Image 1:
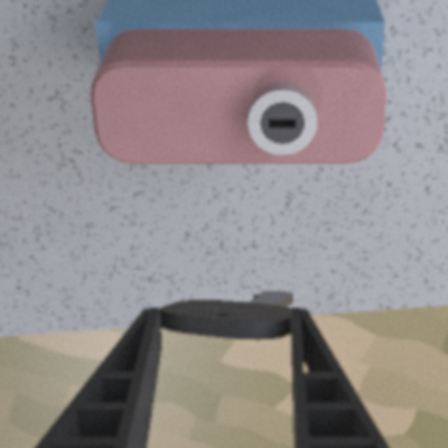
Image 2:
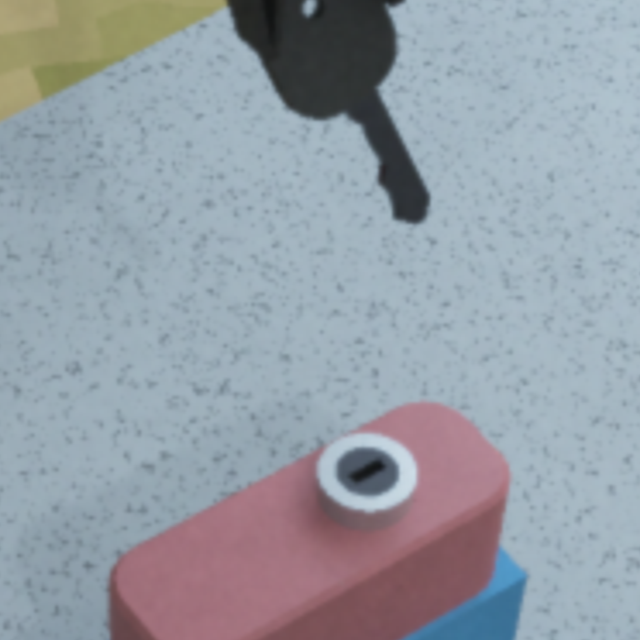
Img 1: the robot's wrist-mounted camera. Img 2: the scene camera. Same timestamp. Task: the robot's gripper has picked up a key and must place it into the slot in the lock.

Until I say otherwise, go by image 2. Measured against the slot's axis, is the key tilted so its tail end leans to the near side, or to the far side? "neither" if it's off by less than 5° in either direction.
far side

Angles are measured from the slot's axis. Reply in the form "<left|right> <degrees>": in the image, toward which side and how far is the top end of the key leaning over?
left 29

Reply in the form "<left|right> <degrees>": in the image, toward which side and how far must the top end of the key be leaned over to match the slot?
right 29

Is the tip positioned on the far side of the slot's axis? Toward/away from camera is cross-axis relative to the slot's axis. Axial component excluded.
no

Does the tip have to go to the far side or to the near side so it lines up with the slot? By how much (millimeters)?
7.1 mm to the far side

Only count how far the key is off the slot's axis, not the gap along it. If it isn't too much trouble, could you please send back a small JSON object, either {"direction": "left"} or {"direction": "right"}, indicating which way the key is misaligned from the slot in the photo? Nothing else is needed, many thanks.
{"direction": "right"}

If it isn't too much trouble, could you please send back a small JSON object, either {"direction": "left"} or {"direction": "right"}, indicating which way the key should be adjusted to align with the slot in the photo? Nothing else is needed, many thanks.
{"direction": "left"}
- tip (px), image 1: (280, 295)
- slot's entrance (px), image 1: (282, 123)
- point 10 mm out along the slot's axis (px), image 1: (282, 136)
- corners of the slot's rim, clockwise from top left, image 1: (268, 118), (296, 118), (296, 128), (268, 128)
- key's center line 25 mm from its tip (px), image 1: (250, 308)
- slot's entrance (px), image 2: (367, 471)
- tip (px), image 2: (418, 220)
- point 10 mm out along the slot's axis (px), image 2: (370, 440)
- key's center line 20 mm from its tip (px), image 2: (373, 131)
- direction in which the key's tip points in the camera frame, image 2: [0.39, 0.72, 0.58]
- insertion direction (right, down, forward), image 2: [-0.10, 0.63, 0.77]
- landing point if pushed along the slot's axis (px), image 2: (386, 500)
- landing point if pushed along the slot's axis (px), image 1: (277, 148)
